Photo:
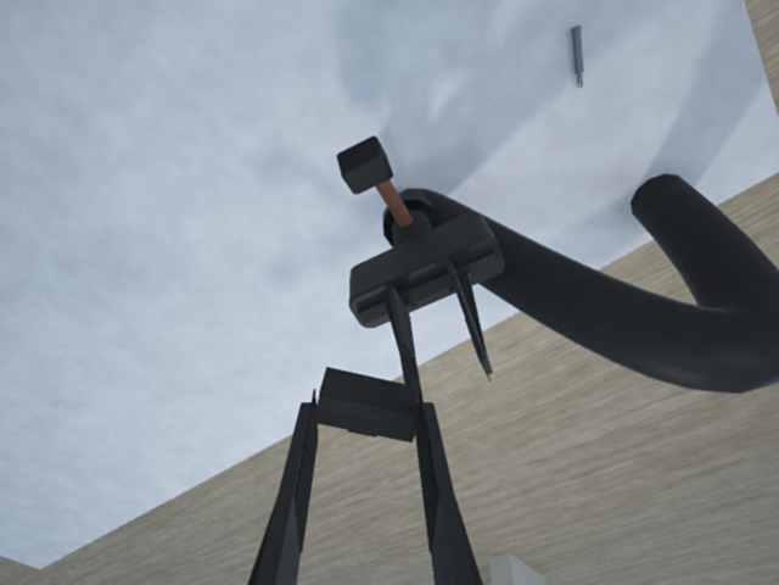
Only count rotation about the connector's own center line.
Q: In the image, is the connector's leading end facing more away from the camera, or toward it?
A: away
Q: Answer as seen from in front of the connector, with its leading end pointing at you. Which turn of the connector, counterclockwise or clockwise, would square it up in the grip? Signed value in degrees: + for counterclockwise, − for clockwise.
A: -15
